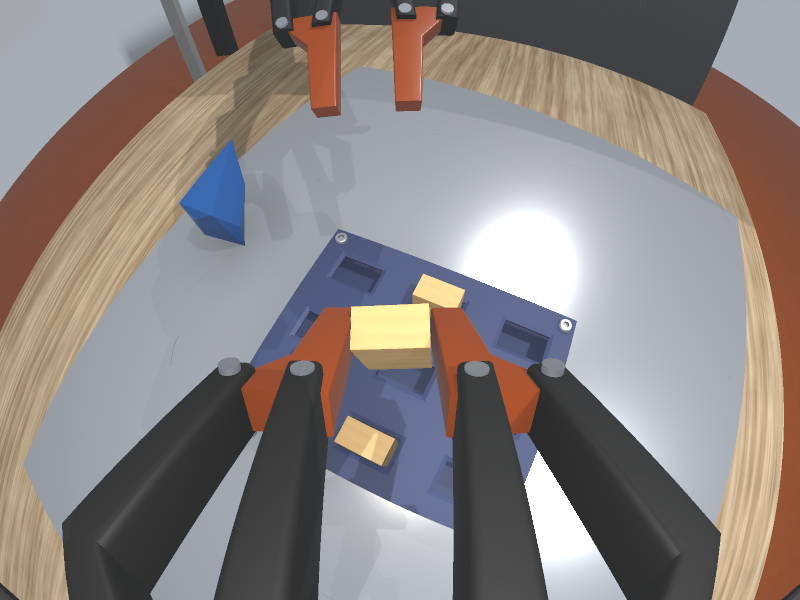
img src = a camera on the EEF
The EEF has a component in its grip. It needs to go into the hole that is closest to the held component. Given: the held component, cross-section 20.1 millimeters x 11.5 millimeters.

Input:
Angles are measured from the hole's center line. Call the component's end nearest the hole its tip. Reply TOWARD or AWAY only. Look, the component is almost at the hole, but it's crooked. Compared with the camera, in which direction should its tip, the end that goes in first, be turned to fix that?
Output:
TOWARD
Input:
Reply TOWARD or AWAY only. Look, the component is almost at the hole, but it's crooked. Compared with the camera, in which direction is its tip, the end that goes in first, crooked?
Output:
AWAY
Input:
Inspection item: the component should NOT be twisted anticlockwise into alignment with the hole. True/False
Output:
True
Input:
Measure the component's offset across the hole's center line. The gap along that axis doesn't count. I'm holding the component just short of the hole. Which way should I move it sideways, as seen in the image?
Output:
Right.
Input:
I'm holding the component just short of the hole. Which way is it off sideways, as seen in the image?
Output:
Left.
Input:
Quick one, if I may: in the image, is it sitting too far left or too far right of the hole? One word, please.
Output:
left
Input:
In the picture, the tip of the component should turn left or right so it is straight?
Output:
left
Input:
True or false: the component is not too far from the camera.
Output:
True
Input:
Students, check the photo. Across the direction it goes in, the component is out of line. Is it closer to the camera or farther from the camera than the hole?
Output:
Closer
